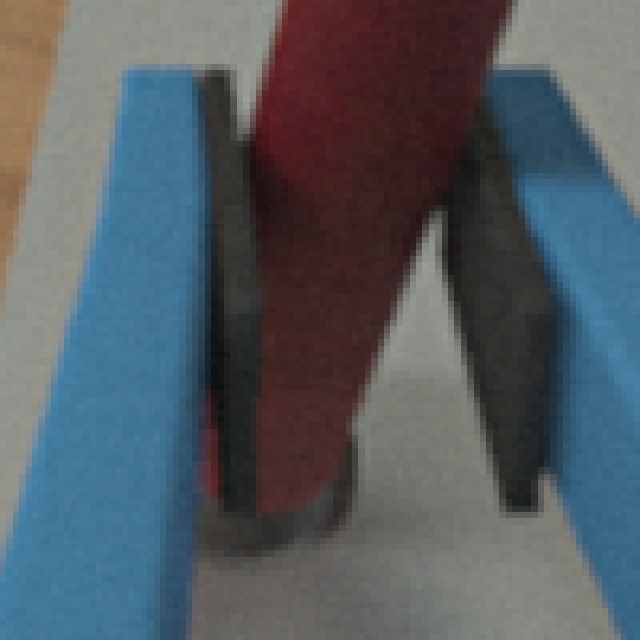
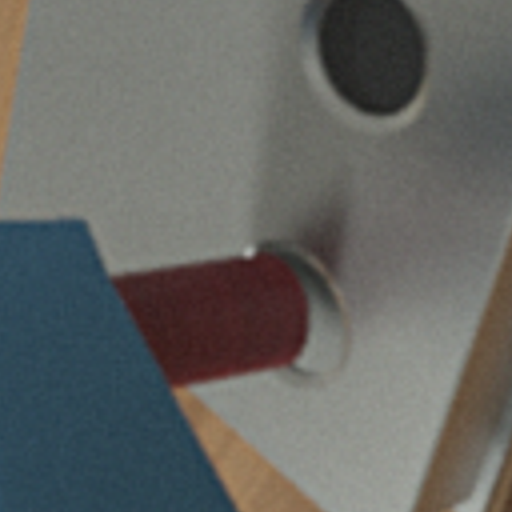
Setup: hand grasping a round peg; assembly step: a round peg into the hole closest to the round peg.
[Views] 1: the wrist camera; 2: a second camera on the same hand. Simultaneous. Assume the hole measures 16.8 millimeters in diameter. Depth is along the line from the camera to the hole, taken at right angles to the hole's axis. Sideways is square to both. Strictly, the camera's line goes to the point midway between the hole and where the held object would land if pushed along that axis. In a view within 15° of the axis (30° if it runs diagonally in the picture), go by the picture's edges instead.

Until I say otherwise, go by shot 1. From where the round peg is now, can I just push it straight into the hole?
Not yet. Tilt the round peg's back end 5° left and 6° closer to the camera, pivoting on its tip. Shift the round peg 0.7 mm left and 1.1 mm closer to the camera. Then push it straight in.
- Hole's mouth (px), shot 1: [241, 456]
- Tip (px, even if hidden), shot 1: [252, 441]
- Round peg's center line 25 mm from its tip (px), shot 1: [301, 290]
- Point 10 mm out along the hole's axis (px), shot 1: [248, 409]
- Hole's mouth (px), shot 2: [290, 315]
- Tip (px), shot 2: [280, 307]
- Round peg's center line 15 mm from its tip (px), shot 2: [190, 323]
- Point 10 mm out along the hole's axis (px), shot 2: [234, 336]
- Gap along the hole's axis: 0.9 mm
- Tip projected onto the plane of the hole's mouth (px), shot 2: [285, 305]
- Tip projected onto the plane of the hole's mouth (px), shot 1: [251, 445]
